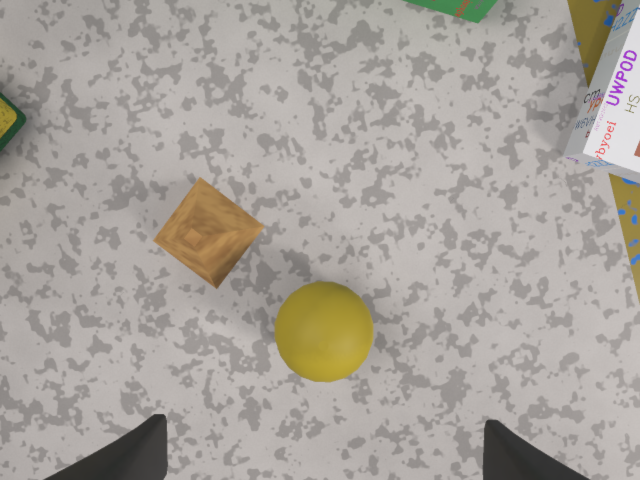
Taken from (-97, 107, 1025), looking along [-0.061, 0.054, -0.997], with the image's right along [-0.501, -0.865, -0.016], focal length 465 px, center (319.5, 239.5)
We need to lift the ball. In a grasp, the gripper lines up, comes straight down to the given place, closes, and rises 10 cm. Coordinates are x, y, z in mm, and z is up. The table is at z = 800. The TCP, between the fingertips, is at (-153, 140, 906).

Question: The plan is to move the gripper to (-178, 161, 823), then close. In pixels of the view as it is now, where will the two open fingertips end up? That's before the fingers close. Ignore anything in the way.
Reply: (221, 415) and (407, 418)

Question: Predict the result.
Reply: The fingers miss it, and close on air.

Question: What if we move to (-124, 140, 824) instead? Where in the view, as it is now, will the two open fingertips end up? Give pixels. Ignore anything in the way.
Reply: (196, 291) and (388, 293)

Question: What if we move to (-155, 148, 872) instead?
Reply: (185, 407) and (431, 412)

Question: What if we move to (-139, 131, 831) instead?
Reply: (229, 313) and (426, 316)
